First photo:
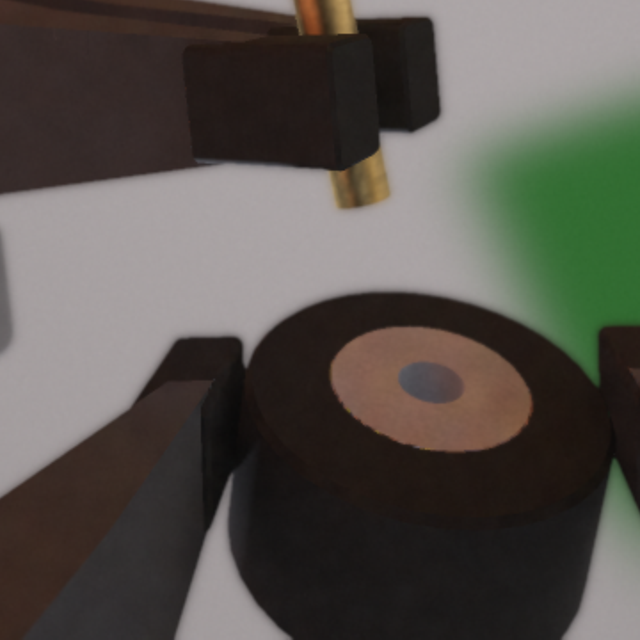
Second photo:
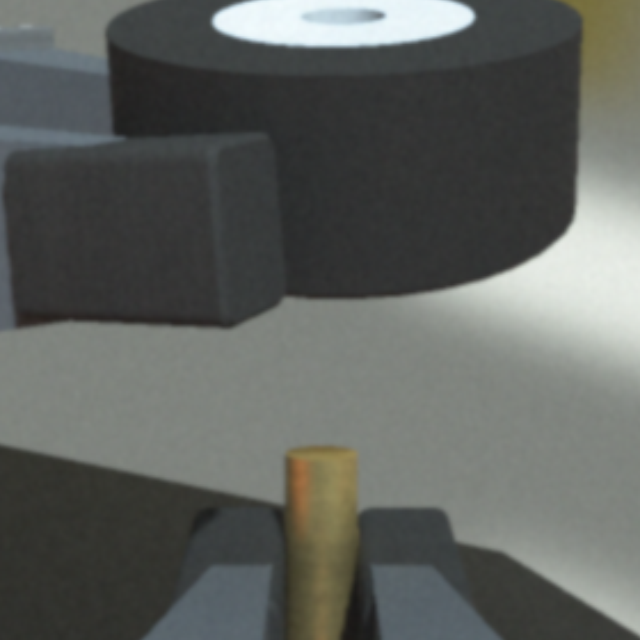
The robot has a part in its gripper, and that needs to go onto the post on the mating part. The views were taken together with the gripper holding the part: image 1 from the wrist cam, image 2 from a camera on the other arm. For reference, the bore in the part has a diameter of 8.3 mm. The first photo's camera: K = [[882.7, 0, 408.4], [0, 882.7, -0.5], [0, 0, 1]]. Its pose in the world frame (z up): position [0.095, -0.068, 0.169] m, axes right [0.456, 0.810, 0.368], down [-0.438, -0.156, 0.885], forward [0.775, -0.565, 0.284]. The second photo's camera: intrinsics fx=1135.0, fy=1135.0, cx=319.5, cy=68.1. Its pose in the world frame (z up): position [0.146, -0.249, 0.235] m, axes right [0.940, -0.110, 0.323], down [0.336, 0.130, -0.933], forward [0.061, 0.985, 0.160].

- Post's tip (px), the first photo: [363, 200]
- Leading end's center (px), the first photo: [431, 381]
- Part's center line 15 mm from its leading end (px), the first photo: [413, 489]
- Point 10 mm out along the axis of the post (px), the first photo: [379, 280]
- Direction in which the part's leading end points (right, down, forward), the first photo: [0.15, -0.97, -0.17]
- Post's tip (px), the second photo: [321, 452]
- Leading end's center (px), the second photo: [346, 203]
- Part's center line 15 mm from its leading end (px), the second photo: [343, 58]
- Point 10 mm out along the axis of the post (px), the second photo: [321, 345]
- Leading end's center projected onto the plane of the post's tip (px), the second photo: [347, 447]
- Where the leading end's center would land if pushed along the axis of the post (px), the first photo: [392, 192]

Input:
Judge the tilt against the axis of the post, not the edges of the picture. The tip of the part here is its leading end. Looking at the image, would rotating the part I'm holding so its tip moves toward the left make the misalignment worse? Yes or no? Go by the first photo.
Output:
No

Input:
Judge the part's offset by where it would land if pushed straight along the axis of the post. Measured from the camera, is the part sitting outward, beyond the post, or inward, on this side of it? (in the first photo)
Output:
Outward

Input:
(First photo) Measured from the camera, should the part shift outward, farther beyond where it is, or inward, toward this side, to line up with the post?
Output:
Inward

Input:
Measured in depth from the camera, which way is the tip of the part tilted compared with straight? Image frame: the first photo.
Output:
Toward the camera

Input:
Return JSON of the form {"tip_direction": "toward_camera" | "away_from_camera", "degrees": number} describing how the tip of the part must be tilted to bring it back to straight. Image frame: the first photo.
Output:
{"tip_direction": "away_from_camera", "degrees": 11}

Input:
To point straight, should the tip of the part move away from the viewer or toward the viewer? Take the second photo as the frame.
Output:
toward
